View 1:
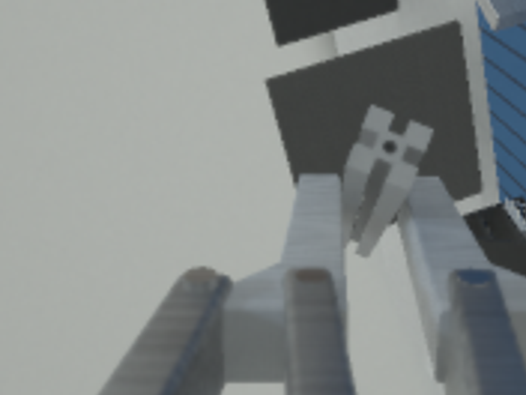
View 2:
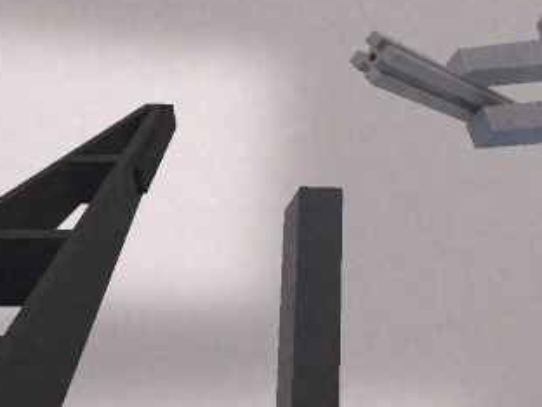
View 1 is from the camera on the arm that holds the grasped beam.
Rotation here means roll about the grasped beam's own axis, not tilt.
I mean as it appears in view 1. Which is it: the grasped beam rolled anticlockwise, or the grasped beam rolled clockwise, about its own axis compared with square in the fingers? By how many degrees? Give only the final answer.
Clockwise, 22.3°
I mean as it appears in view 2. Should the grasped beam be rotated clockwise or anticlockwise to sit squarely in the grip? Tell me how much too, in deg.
Clockwise, 22.3°
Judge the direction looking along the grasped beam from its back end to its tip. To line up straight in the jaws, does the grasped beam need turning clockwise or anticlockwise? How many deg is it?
Anticlockwise, 22.3°
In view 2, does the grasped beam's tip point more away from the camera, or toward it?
Toward
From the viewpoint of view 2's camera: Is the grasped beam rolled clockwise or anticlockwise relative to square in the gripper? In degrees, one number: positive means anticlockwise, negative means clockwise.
+22.3
